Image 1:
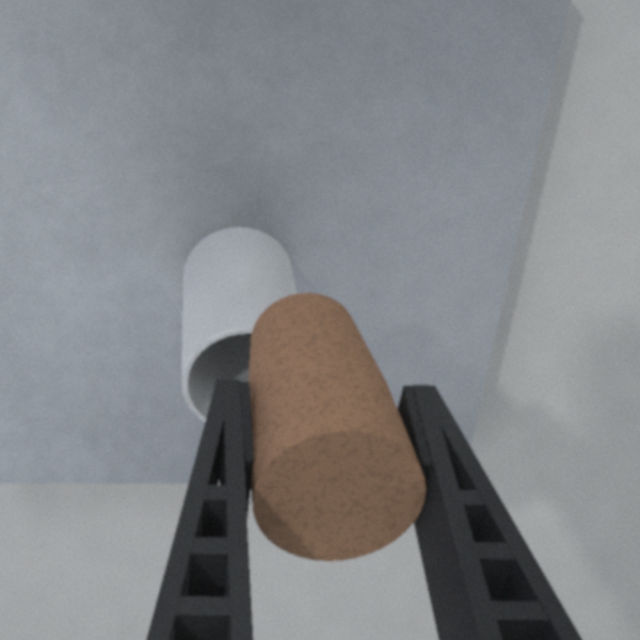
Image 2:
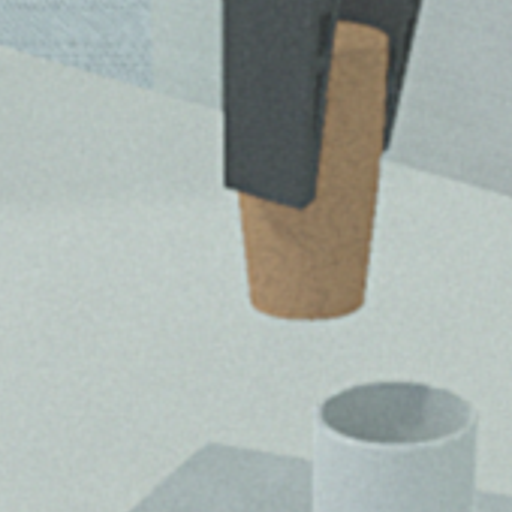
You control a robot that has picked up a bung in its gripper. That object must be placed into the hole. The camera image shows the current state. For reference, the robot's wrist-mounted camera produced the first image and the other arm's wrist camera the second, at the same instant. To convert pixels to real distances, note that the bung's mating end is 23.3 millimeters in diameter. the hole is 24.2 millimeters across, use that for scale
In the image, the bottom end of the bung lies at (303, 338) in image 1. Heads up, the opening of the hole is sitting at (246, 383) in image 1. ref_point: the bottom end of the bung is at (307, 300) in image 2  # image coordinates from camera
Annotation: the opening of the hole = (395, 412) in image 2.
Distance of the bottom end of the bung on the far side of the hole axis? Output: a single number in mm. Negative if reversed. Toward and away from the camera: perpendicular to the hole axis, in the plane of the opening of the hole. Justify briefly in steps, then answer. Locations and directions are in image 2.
Image 2: tip at (307, 300), hole at (395, 412)
Image 1: tip at (303, 338), hole at (246, 383)
Let g be the gap along the axis, d the offset away from image 2's camera, and s the offset to the right in image 2
s ≈ -14.3 mm
In image 2 it looks 18.0 mm out along the axis: 0.91 g + 0.41 d + 0.01 s = 18.0
In image 1 it looks 10.8 mm across the axis (right is positive): 0.96 d + 0.28 s = 10.8
Solving: g = 13.0 mm, d = 15.4 mm
Final answer: +15.4
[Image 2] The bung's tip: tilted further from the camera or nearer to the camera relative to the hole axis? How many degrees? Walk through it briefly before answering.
Tip at (307, 300)
10 mm back along its center line: (307, 242)
If it were straight, that would be at (307, 242)
The difference has a component of 0.4 px further from the camera
At about 2.11 px/mm, that's 0.4 / 2.11 = 0.2 mm
Its back end leans asin(0.2 / 10) = 1° that way, so its tip points nearer to the camera
Final answer: nearer, 1°
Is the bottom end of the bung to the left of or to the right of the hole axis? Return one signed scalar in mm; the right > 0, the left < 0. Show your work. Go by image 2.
Tip at (307, 300), hole at (395, 412)
Gap along the axis ≈ 13.0 mm
Pushed straight in, it lands at (307, 374)
Its miss has a component of 87.8 px to the left
Scale that way ≈ 6.12 px/mm
Offset = 87.8 / 6.12 = 14.3 mm
Final answer: -14.3
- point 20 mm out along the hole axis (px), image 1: (252, 445)
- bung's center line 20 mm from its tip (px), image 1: (317, 404)
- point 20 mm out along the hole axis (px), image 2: (397, 295)
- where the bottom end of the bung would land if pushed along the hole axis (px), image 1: (296, 302)
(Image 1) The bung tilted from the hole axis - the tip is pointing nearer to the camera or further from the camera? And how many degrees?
0°
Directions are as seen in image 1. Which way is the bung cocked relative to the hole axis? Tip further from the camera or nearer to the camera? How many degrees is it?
0°
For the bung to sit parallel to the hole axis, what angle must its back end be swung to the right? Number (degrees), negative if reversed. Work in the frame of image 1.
-1
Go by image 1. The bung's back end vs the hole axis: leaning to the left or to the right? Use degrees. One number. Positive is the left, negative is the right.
-1
